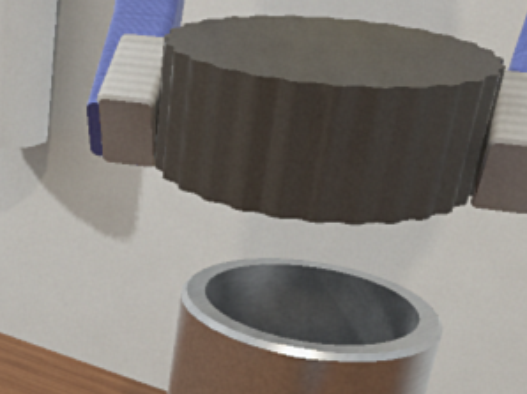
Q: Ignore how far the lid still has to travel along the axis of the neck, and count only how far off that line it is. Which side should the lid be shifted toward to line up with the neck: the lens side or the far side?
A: the lens side
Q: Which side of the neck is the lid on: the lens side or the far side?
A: the far side
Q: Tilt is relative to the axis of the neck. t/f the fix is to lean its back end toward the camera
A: false
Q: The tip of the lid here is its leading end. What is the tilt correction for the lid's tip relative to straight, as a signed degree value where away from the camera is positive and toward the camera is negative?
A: -2°
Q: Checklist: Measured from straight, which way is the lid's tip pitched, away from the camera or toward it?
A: The tip is pitched 2° away from the camera.
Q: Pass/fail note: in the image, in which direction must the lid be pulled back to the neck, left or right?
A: Right
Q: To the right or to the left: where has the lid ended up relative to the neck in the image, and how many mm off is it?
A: To the left, 4.1 mm
